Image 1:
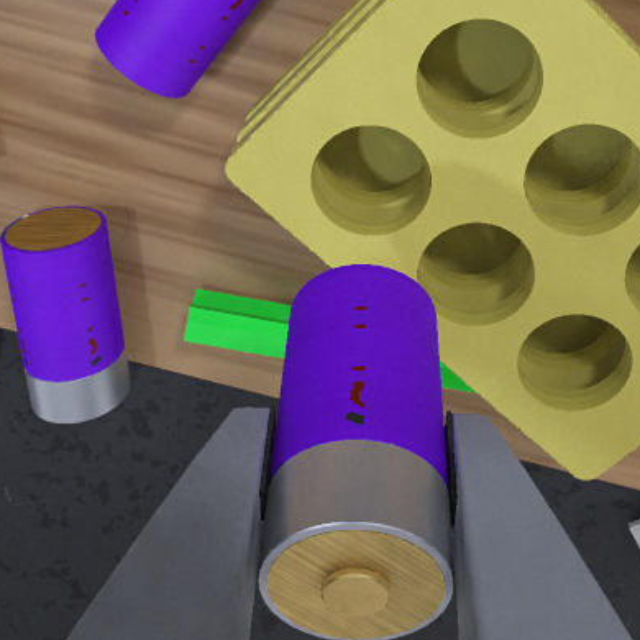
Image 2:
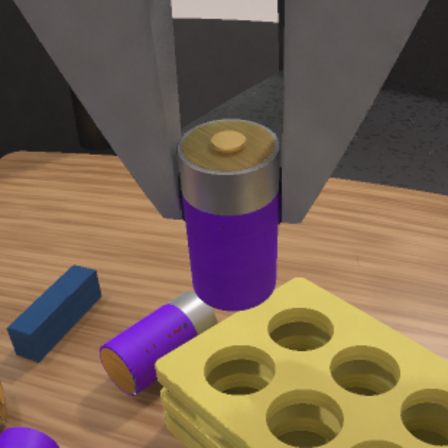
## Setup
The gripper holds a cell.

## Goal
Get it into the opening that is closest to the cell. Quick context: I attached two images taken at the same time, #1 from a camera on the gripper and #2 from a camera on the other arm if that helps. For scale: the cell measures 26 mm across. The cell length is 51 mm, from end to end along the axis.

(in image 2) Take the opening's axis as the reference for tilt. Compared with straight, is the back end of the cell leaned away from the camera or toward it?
Toward the camera
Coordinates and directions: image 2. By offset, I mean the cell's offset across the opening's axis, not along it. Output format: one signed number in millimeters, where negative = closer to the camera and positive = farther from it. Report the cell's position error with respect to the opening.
-6
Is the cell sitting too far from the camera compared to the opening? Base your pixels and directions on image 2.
No
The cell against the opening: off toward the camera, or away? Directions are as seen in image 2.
toward the camera
